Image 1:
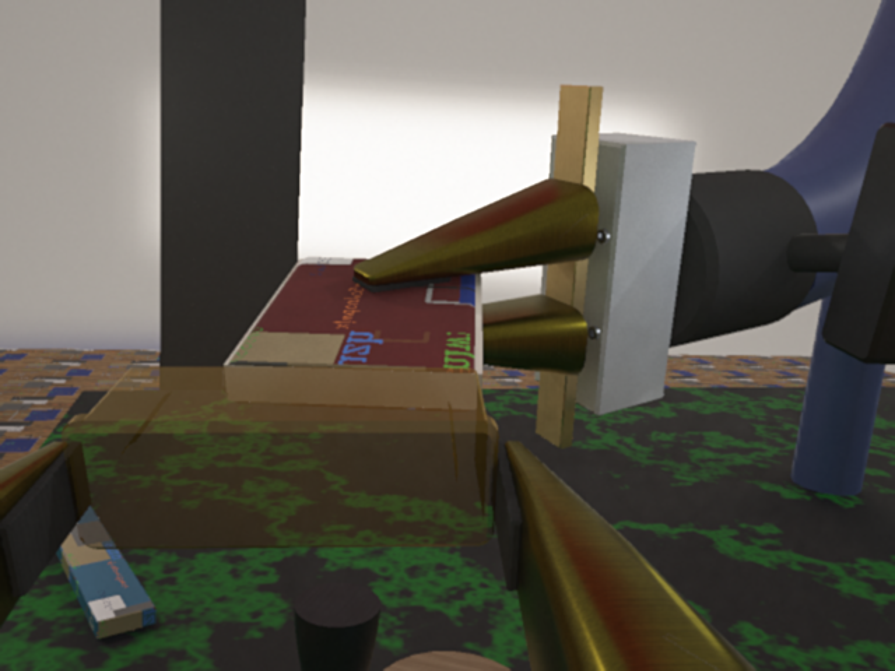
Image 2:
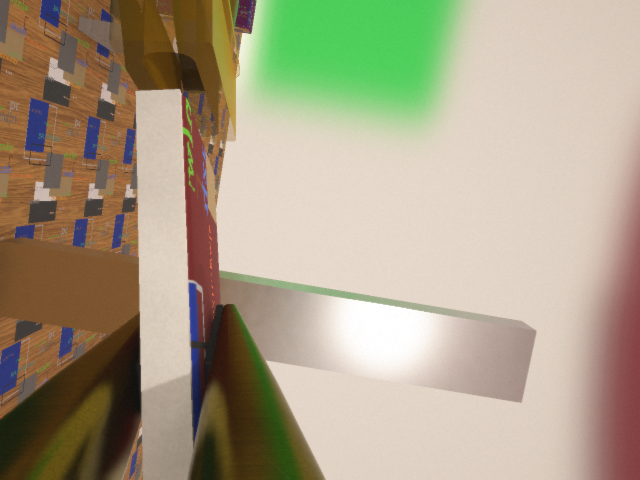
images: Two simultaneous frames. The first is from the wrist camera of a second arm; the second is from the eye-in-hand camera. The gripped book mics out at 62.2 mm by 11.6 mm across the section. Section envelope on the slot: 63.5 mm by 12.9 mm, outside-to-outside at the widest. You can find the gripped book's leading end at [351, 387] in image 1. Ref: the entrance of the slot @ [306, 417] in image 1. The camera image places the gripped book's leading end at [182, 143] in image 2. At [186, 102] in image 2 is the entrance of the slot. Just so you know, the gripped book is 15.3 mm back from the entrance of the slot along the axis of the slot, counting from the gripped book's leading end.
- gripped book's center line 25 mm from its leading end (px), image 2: [185, 230]
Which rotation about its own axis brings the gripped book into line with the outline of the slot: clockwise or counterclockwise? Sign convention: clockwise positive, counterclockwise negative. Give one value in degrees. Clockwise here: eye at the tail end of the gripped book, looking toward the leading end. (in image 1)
0
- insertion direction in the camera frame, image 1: [0.04, 0.34, -0.94]
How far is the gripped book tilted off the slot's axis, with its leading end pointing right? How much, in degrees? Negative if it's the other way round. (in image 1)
-4
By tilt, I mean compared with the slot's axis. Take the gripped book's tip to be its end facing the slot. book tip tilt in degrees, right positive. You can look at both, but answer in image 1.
-4
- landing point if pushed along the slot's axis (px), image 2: [182, 91]
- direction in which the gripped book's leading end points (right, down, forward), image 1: [-0.04, 0.40, -0.92]
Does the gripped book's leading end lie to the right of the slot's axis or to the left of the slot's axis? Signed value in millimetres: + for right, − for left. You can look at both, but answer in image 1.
8.1
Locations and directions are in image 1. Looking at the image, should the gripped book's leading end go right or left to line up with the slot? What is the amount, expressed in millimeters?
8.1 mm left
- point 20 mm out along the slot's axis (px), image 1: [317, 380]
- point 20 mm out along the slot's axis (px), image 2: [186, 168]
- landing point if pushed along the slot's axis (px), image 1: [345, 416]
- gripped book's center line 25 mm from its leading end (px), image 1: [365, 344]
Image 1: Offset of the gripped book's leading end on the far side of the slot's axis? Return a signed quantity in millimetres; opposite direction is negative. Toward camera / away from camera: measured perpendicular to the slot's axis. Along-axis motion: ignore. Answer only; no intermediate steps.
-2.3
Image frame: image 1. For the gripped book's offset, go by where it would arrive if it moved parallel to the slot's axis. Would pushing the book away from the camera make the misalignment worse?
No
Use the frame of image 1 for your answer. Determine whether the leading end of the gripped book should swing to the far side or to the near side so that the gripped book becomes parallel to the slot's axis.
near side
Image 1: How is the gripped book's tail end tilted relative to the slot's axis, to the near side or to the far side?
near side
